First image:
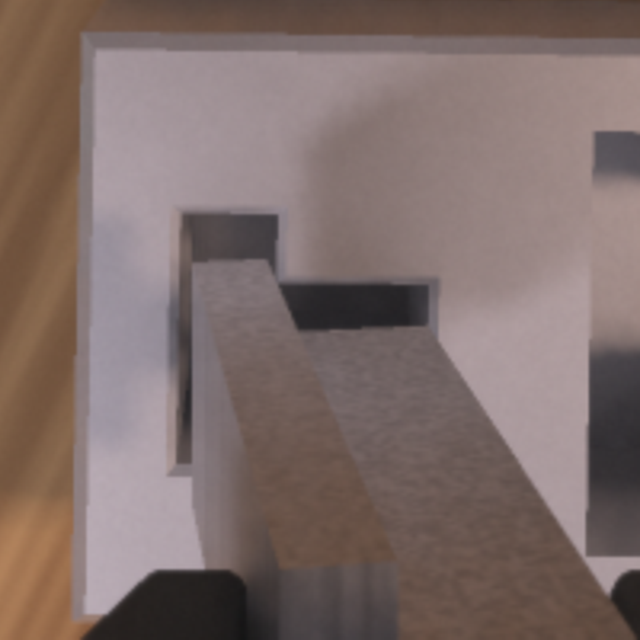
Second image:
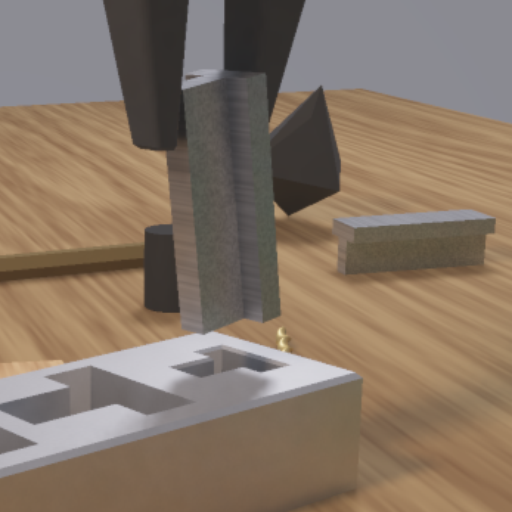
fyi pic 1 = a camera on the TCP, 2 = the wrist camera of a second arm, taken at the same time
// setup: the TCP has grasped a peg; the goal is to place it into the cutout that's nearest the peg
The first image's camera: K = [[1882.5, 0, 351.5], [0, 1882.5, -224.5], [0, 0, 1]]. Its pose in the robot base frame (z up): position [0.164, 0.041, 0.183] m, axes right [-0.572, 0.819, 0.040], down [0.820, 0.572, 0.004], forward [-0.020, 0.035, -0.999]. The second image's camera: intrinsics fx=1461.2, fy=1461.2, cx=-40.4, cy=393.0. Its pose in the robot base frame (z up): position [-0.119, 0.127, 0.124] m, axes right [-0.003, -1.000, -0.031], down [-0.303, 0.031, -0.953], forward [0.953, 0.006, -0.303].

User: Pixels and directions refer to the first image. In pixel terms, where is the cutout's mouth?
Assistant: [303, 342]

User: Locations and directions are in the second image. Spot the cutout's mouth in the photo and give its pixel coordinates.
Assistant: [220, 363]

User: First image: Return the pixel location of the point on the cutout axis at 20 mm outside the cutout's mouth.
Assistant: [307, 426]

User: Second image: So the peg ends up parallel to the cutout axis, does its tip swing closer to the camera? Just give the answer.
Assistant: yes

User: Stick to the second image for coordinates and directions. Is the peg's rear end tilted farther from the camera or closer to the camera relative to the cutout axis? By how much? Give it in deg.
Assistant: closer, 5 degrees

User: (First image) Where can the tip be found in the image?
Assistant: [311, 376]

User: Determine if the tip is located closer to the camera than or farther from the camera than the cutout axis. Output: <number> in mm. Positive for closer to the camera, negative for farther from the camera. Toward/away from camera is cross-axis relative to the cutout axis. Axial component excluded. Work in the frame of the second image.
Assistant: 1

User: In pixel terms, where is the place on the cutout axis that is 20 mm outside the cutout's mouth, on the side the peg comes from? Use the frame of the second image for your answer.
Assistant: [222, 277]

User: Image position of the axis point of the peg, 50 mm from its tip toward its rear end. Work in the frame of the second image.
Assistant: [204, 99]

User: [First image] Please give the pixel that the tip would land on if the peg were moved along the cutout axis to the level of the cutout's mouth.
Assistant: [308, 335]

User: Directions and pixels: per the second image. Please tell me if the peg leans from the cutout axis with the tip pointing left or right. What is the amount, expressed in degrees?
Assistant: right, 5 degrees

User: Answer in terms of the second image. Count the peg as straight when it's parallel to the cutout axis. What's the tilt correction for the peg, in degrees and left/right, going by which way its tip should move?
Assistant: 5° left

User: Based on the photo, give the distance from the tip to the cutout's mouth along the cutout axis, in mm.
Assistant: 10 mm

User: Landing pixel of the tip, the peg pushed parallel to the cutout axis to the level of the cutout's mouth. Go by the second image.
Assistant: [221, 364]

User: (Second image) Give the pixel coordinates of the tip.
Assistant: [222, 320]
